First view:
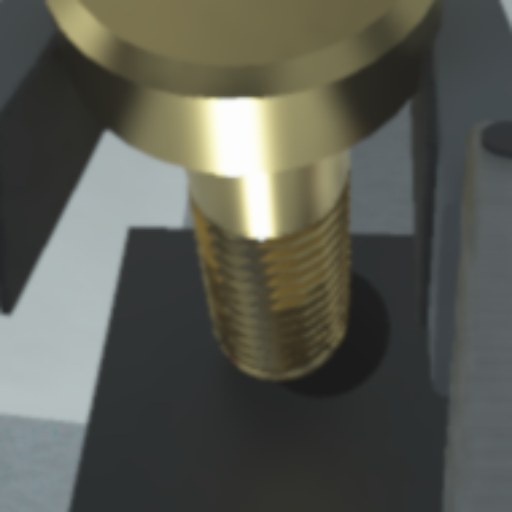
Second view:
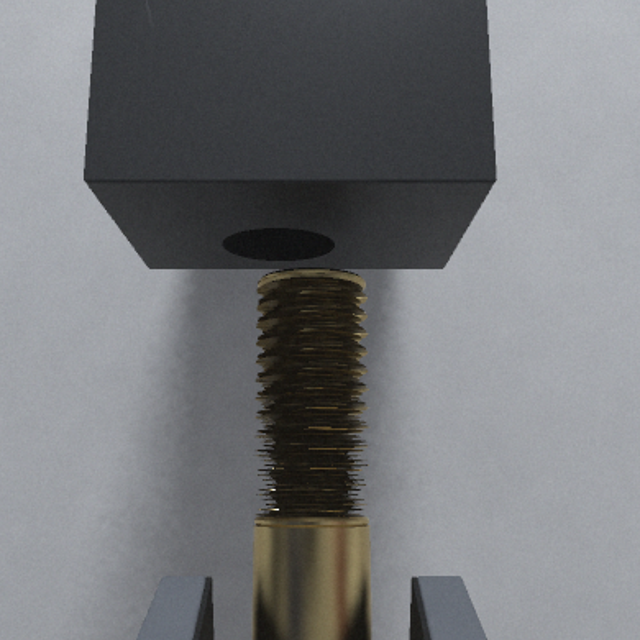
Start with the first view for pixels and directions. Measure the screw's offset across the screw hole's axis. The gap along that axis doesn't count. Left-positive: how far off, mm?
6.1 mm

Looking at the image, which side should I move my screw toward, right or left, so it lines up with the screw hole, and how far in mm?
Right, 6.1 mm
